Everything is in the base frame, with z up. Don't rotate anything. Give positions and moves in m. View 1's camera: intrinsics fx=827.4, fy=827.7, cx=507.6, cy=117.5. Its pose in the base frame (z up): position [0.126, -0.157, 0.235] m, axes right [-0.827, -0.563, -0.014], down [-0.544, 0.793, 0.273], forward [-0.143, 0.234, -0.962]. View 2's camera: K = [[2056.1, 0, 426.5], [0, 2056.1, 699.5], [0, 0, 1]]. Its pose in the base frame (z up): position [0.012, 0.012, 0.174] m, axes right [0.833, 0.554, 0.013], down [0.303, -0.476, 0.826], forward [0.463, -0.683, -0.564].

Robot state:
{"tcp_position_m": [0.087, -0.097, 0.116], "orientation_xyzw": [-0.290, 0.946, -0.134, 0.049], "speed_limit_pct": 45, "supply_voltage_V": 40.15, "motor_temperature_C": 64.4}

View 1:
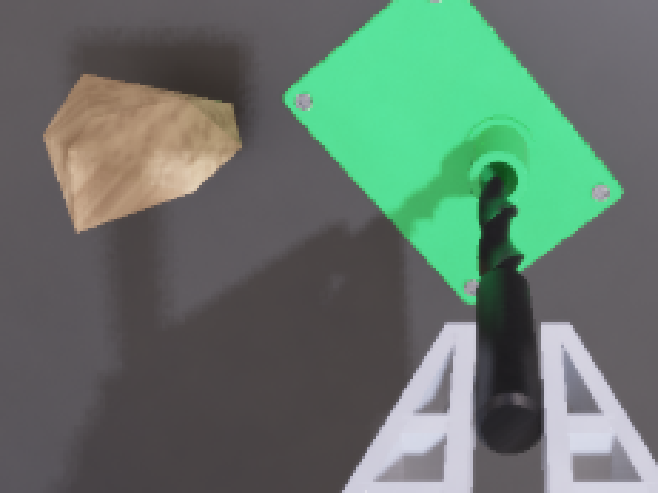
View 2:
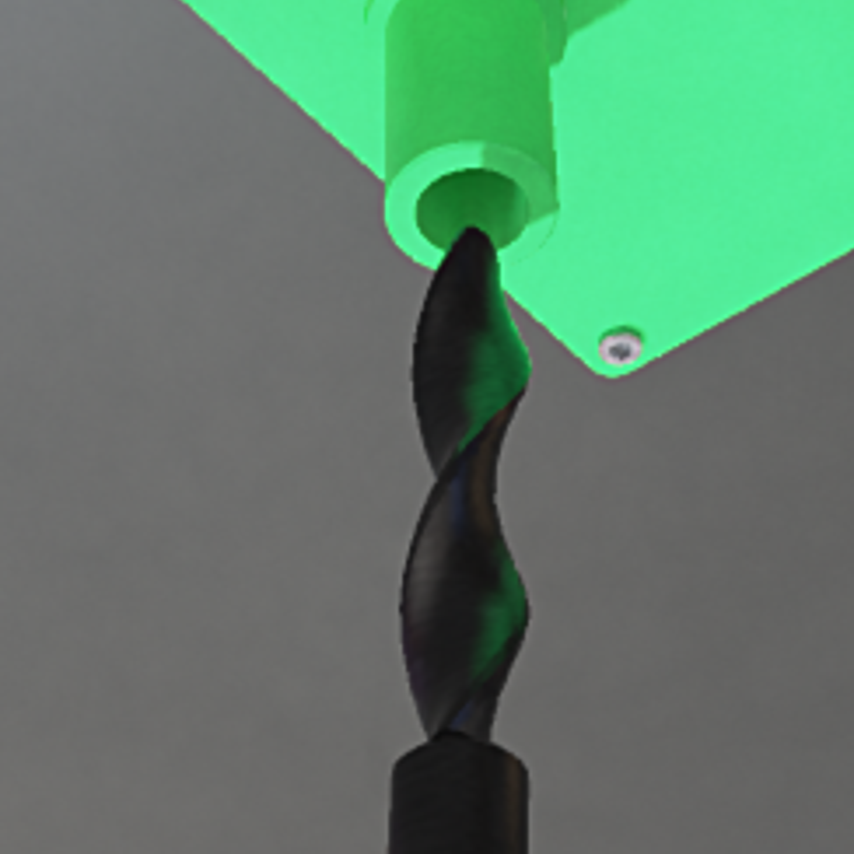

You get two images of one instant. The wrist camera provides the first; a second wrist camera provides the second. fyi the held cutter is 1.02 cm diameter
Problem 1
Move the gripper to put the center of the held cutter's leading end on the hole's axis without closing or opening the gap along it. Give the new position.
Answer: [0.087, -0.098, 0.116]
